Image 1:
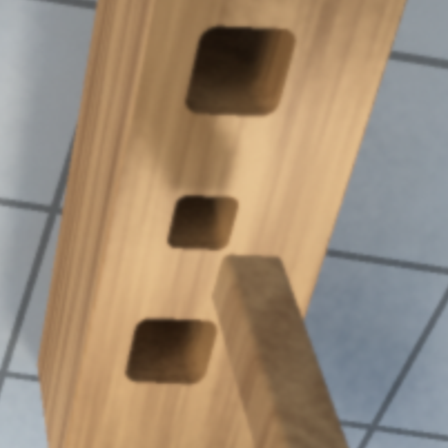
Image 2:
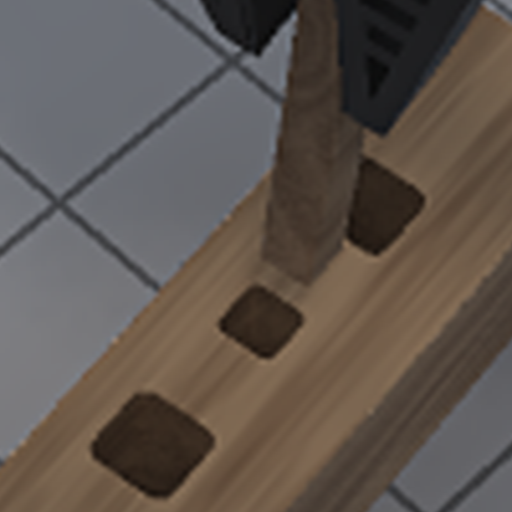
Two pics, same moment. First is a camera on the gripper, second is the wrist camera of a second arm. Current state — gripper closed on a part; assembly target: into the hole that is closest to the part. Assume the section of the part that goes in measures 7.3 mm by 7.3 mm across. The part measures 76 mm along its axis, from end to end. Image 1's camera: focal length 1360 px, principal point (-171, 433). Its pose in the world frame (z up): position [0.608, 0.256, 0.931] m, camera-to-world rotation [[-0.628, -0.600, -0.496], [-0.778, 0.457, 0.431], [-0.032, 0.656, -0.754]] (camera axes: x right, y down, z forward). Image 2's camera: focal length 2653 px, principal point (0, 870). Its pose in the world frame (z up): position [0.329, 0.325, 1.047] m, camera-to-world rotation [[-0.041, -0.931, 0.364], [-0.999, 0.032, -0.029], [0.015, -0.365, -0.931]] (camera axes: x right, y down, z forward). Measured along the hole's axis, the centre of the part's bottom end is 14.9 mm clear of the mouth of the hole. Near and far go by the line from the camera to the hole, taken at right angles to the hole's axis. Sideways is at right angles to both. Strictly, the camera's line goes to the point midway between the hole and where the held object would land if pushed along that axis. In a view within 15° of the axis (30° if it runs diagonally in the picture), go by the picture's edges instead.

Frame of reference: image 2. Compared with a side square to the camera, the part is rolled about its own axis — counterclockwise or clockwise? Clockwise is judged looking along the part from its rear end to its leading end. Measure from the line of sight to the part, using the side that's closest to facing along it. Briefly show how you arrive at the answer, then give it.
Across its leading end, its midline runs from (274, 234) to (326, 268)
Square to the camera, that would run from (269, 246) to (332, 256)
So it's rolled about 27° clockwise
Answer: clockwise

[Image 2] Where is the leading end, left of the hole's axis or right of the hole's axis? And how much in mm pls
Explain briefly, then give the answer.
Leading end at (300, 251), hole at (261, 321)
Gap along the axis ≈ 14.9 mm
Pushed straight in, it lands at (285, 324)
Its miss has a component of 24.1 px right
Scale that way ≈ 8.35 px/mm
Offset = 24.1 / 8.35 = 2.9 mm
Answer: right, 2.9 mm

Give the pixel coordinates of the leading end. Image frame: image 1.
(245, 277)

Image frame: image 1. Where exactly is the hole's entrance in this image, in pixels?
(202, 223)

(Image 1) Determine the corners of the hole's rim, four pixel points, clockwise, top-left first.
(177, 194), (241, 197), (226, 250), (164, 248)

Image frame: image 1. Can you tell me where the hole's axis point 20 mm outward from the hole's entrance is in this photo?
(231, 311)

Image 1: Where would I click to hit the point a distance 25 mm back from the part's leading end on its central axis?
(289, 412)

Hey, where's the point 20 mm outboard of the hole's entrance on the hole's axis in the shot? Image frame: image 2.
(280, 223)

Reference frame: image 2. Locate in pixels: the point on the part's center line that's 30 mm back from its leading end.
(329, 91)

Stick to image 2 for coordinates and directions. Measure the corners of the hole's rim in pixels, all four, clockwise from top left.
(254, 280), (310, 317), (269, 364), (212, 326)

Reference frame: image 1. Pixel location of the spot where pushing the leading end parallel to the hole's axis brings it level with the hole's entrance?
(223, 213)
